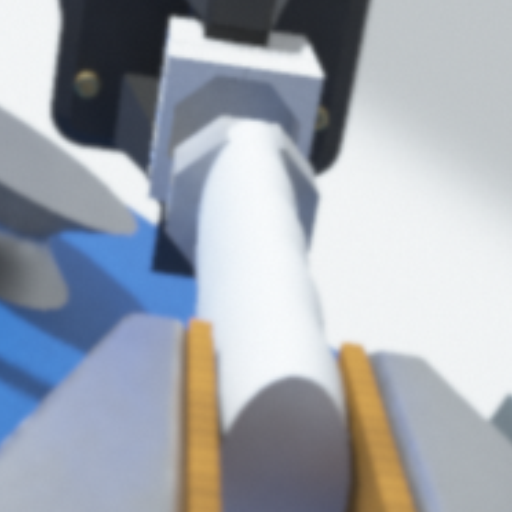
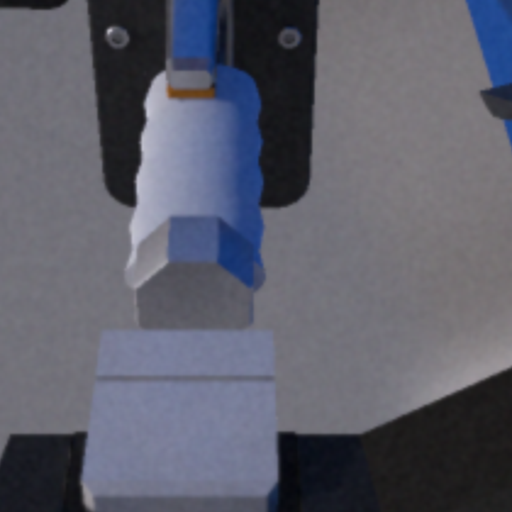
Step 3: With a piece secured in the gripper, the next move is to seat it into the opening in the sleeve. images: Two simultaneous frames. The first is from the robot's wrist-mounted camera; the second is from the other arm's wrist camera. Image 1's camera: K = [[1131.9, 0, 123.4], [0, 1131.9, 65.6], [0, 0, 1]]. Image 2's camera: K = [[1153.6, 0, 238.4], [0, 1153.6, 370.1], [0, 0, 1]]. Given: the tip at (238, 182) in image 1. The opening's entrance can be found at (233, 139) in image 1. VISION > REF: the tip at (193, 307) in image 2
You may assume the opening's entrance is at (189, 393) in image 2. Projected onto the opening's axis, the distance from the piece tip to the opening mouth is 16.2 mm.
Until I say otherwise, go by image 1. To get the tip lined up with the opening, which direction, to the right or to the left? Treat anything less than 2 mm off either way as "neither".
neither
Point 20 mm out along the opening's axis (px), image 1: (240, 194)
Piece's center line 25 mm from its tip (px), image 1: (250, 275)
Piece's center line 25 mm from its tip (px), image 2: (198, 199)
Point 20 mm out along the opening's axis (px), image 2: (194, 289)
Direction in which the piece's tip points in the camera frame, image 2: [0.00, 0.67, -0.74]
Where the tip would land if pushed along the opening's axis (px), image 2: (189, 393)
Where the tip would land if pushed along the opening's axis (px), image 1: (233, 139)
